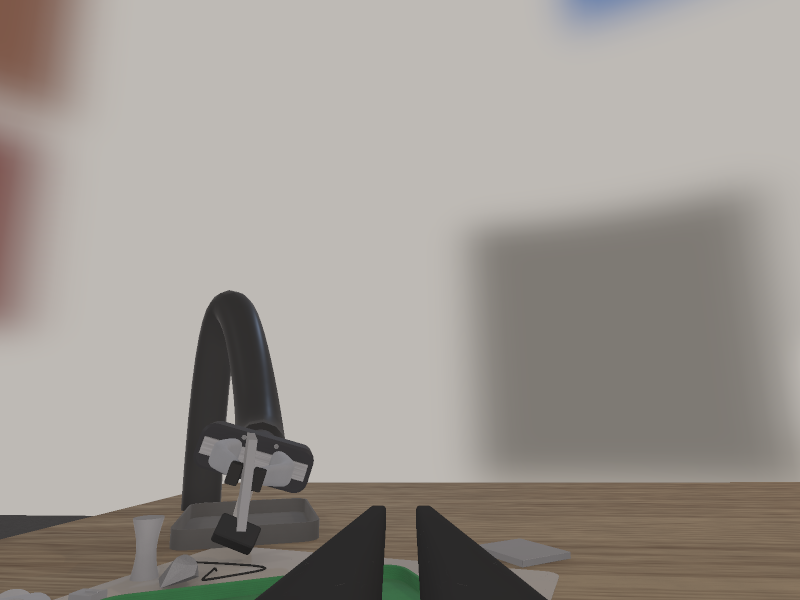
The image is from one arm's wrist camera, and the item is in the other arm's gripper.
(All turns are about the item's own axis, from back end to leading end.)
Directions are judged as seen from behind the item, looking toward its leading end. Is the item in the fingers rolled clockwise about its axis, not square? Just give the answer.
yes
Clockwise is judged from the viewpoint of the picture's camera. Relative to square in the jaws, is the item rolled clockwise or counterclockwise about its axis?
counterclockwise
